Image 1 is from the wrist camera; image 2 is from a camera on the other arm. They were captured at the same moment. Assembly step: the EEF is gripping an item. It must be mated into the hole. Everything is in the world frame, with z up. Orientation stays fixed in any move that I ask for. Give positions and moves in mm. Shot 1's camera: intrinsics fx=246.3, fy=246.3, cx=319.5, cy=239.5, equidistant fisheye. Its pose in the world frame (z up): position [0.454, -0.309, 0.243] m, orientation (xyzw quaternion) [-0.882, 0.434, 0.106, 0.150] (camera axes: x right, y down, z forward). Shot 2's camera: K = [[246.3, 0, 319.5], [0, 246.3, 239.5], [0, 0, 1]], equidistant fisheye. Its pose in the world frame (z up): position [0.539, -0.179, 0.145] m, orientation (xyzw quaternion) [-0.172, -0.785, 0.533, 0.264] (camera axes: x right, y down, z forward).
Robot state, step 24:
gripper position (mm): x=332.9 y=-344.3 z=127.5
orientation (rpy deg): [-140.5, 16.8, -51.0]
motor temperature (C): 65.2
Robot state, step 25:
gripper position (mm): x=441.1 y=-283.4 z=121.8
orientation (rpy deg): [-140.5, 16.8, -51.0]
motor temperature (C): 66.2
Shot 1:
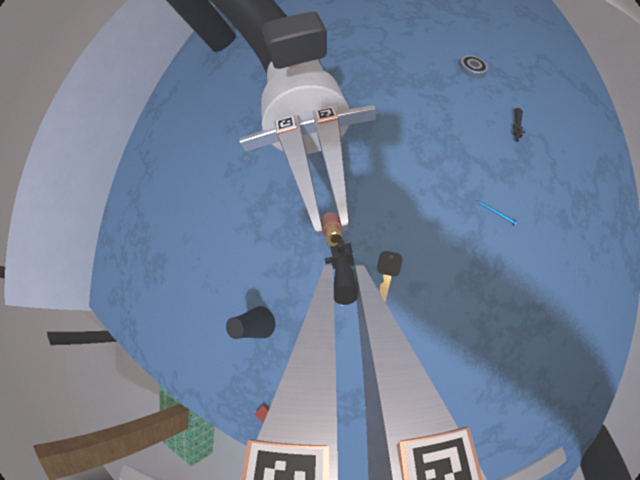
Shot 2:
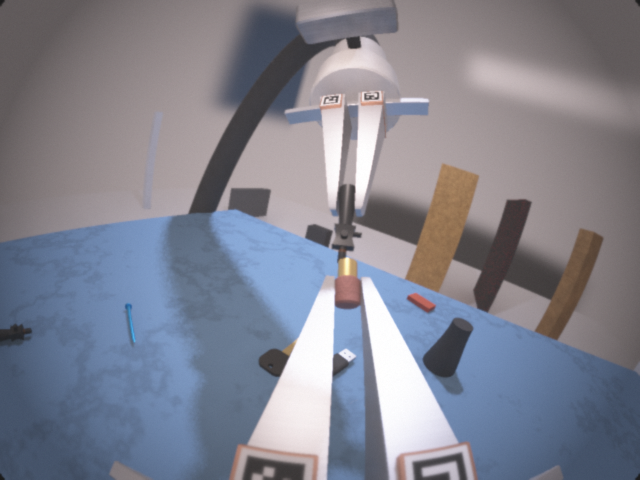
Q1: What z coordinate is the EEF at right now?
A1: 121.8
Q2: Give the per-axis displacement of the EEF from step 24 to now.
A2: x=108.2 y=60.9 z=-5.7
